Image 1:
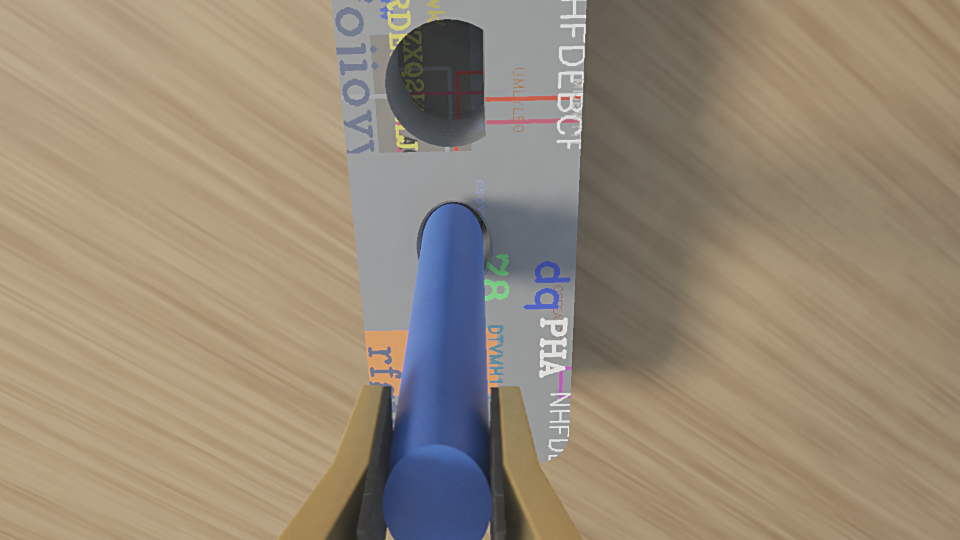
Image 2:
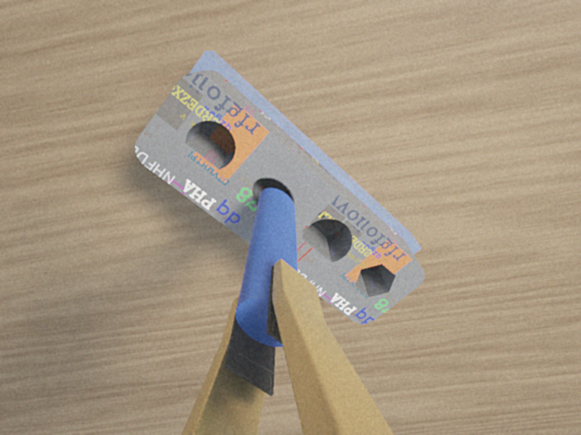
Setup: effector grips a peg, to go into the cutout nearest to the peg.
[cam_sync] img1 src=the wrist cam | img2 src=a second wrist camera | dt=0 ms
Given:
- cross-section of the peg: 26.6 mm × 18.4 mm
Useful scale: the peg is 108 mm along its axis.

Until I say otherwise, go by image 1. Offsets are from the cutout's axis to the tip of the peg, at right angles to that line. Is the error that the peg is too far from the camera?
No
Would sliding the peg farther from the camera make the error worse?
No
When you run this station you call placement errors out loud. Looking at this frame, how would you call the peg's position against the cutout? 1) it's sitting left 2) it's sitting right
1
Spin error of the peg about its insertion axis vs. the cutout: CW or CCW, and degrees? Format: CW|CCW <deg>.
CW 2
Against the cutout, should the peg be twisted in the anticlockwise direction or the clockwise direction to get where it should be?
anticlockwise
